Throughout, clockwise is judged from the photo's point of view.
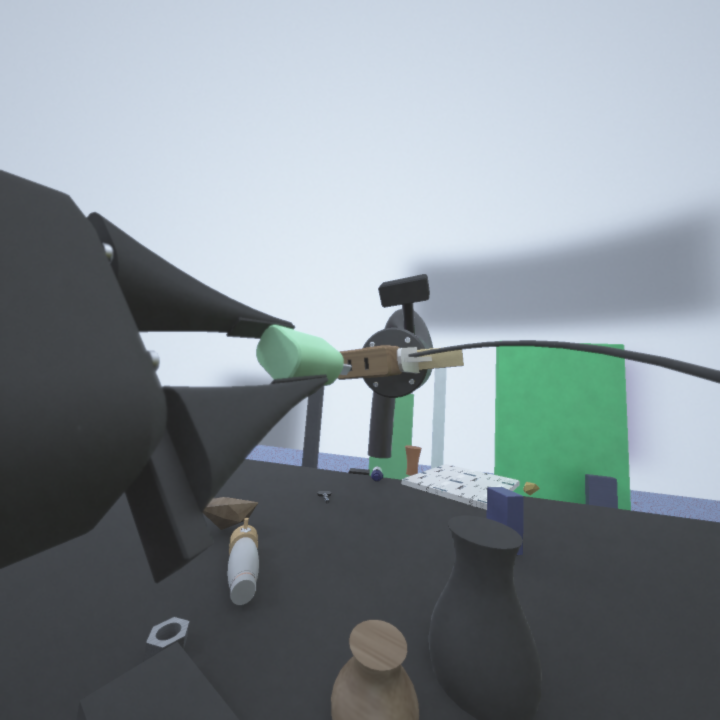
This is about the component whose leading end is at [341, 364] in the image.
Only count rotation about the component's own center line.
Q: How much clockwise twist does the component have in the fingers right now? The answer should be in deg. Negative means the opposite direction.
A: -18
